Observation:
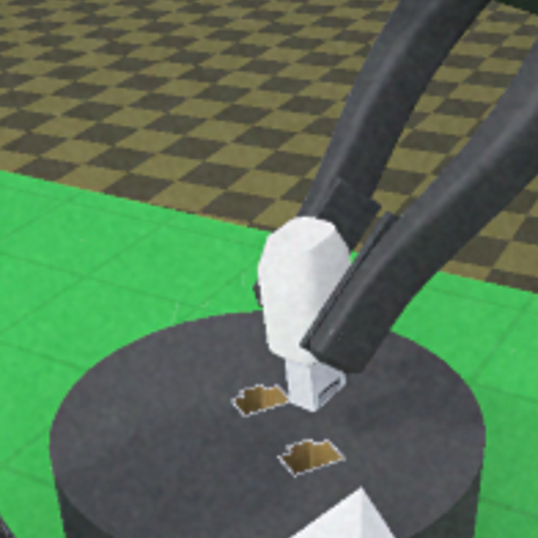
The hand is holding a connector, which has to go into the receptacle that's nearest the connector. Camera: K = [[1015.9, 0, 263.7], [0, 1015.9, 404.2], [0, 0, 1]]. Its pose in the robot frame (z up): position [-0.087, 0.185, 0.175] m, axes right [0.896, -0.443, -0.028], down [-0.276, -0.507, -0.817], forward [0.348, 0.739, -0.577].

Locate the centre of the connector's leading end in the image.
(318,393)

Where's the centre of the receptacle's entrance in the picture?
(311,457)

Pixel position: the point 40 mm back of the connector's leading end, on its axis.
(301,235)

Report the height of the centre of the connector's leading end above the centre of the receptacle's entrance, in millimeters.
11.5 mm

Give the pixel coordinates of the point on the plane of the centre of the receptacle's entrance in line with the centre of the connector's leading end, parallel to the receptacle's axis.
(318,435)

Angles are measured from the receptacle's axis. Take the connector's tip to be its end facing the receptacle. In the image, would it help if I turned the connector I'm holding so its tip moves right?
No

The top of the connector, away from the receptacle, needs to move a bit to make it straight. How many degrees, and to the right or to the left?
5° to the right

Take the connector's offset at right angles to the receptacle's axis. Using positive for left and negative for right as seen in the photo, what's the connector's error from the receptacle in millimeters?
-1.5 mm

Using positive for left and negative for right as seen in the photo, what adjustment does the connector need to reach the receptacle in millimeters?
+1.5 mm

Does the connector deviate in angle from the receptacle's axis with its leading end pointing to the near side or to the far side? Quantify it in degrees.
far side, 4°

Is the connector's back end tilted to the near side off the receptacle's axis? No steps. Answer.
yes

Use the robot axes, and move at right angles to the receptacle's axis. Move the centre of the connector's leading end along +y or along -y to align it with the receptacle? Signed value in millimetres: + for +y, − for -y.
-6.5

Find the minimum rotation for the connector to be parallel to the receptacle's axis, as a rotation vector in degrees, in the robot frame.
[-1, 6, 0]

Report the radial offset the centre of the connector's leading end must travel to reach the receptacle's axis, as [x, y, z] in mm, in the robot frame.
[-5.3, -6.5, 0.0]

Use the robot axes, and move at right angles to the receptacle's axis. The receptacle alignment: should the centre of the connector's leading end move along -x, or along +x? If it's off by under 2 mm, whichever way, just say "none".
-x

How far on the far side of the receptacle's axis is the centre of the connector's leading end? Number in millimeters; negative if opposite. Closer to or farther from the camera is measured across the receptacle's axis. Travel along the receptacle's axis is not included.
8.3

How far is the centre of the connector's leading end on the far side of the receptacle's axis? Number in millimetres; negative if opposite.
8.3

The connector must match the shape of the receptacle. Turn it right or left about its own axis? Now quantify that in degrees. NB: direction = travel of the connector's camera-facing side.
left, 24°

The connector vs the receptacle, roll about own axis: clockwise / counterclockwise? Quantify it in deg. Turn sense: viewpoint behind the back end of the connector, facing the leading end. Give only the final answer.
counterclockwise, 24°

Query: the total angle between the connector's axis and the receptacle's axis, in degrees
6°
